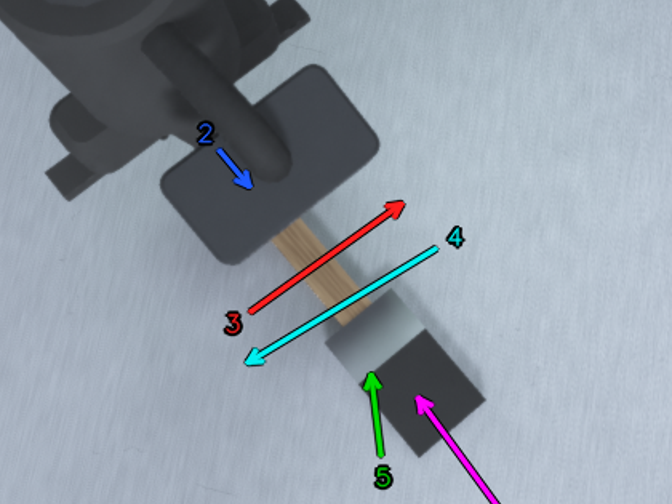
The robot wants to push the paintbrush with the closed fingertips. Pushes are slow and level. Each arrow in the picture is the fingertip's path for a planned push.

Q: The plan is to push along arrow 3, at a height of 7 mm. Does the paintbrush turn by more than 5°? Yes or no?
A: Yes
